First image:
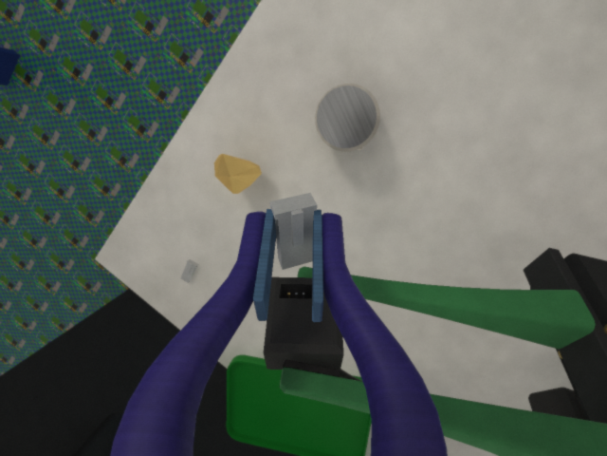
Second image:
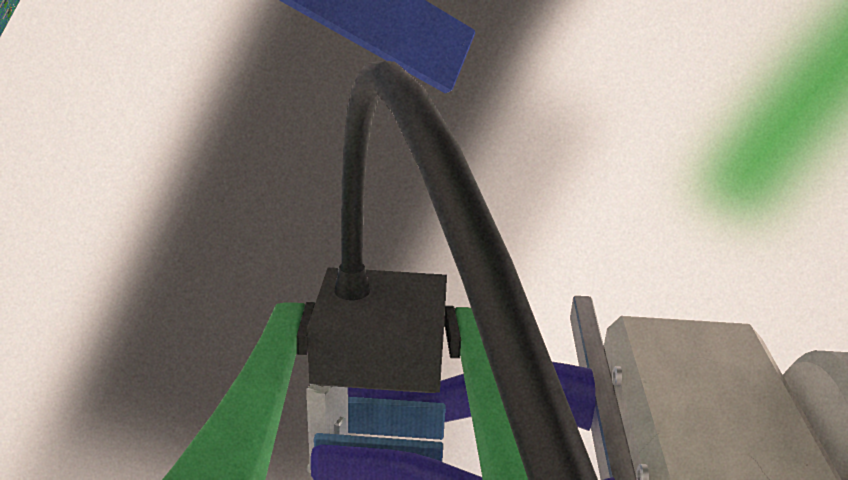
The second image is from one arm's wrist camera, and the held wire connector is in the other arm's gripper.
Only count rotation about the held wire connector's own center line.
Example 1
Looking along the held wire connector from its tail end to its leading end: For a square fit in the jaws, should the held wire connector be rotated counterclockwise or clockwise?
clockwise
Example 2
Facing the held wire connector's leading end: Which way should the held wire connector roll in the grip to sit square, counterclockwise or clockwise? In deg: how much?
counterclockwise, 20°
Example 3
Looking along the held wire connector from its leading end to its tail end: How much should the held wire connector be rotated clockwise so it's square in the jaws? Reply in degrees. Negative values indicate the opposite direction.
-20
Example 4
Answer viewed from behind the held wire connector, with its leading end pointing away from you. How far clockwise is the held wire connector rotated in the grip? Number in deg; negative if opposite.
-20
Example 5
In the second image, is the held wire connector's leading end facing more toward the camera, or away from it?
toward
